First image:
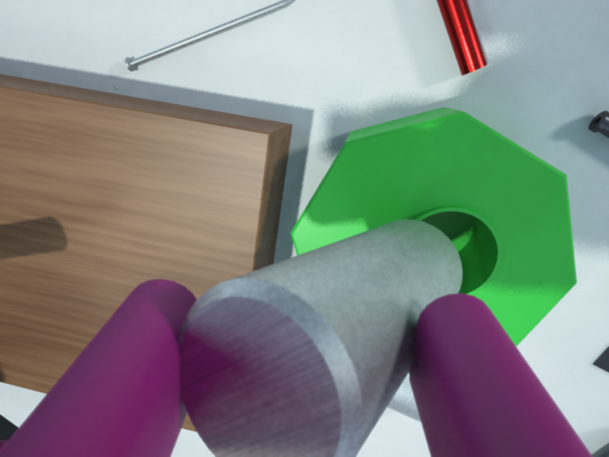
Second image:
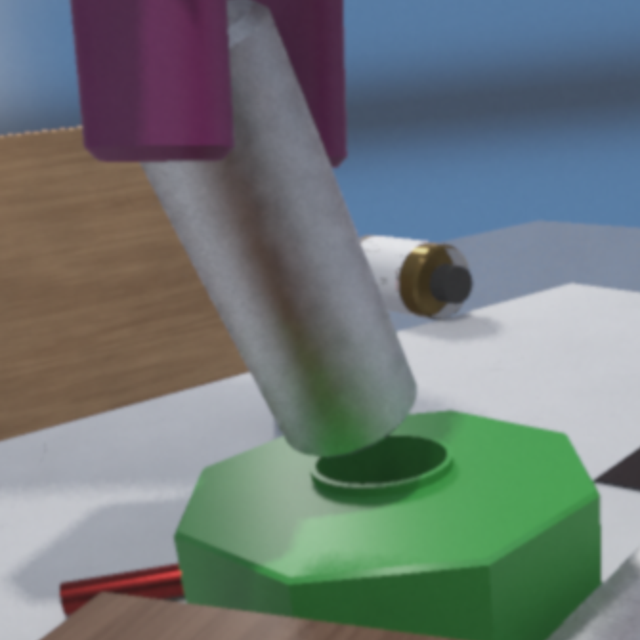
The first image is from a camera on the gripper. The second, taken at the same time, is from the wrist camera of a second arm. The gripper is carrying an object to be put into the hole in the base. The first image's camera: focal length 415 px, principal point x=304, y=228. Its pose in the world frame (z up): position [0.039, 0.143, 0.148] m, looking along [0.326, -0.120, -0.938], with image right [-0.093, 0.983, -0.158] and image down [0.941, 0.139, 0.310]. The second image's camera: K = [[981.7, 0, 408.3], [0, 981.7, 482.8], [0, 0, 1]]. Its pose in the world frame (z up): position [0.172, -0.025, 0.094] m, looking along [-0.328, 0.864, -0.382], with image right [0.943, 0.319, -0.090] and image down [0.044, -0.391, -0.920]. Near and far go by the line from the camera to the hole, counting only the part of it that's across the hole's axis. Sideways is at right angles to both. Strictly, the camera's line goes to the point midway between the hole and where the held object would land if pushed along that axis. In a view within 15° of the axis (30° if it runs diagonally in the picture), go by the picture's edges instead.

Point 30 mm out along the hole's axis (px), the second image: x=367, y=334
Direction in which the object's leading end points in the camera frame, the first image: [0.48, -0.12, 0.87]
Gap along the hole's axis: 15.7 mm
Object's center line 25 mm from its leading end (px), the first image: x=384, y=288
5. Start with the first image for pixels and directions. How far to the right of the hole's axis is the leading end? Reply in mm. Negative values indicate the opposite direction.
-12.6
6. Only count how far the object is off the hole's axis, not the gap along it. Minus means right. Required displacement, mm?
-12.6 mm
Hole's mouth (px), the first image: x=448, y=255
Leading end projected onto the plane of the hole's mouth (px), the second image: x=360, y=481
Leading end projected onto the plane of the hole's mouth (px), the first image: x=406, y=250
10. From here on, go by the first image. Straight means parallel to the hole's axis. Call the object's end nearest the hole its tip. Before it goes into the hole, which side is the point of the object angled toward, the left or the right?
It's angled toward the right.
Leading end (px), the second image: x=352, y=415
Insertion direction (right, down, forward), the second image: [0.09, 0.92, 0.38]
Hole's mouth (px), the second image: x=381, y=458
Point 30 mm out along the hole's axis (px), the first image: x=467, y=296
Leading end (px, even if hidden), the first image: x=410, y=268
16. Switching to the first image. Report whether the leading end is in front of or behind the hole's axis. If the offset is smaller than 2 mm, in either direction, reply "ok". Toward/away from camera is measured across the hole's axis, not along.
In front
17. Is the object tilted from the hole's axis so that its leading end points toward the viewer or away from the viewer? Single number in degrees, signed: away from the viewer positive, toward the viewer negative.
16.3
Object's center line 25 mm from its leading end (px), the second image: x=309, y=320
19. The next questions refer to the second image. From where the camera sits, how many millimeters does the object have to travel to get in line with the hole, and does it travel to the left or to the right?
5.3 mm, to the right
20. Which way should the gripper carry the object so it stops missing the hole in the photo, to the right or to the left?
It should carry it to the right.
